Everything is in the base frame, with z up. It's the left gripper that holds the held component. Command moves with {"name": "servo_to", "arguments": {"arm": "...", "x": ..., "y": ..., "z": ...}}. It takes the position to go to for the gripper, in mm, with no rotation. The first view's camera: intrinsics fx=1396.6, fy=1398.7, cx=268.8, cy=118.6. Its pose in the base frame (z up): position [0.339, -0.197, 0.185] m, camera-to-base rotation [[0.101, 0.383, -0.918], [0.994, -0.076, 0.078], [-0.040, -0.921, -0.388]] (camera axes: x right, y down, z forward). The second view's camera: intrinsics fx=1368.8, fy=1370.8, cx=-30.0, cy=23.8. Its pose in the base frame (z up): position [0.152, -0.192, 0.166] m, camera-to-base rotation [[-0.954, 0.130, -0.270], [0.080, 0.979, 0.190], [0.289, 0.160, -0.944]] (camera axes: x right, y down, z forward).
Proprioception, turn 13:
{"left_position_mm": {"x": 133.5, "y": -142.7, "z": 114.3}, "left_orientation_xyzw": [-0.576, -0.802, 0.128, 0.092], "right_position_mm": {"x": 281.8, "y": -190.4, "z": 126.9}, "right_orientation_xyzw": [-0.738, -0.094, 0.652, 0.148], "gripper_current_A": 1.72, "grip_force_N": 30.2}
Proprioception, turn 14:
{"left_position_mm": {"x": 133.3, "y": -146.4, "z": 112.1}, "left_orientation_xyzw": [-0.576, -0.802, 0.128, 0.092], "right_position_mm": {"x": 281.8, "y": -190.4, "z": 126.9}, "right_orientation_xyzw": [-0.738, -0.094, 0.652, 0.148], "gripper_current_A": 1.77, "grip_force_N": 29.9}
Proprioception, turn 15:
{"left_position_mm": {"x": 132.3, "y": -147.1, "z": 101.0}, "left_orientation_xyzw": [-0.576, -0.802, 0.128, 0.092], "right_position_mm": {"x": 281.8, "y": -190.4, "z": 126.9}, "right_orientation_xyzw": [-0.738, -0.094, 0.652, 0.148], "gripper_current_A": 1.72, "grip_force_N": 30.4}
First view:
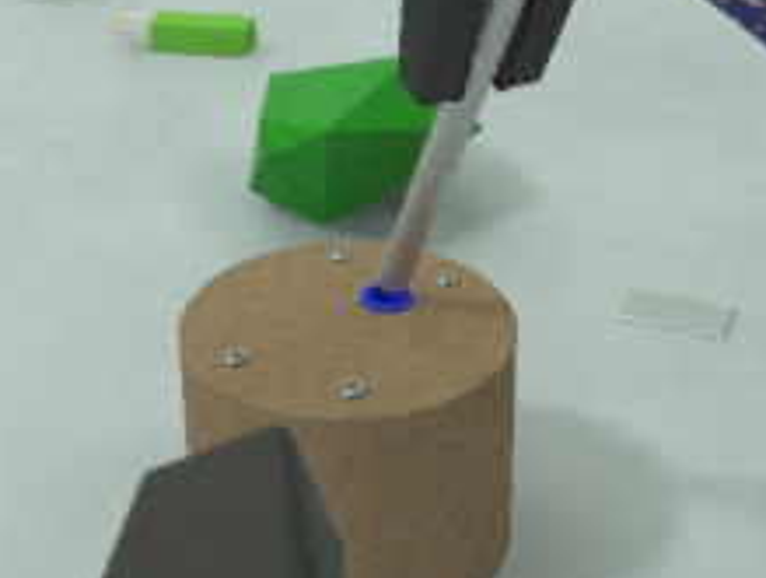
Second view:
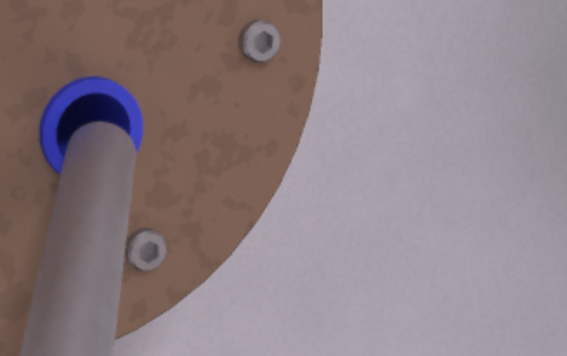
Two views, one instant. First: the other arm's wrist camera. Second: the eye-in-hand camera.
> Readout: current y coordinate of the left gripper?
-147.1
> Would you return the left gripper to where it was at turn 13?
{"name": "servo_to", "arguments": {"arm": "left", "x": 133.5, "y": -142.7, "z": 114.3}}
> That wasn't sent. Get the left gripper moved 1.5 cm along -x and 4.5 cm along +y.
{"name": "servo_to", "arguments": {"arm": "left", "x": 117.3, "y": -102.1, "z": 101.0}}
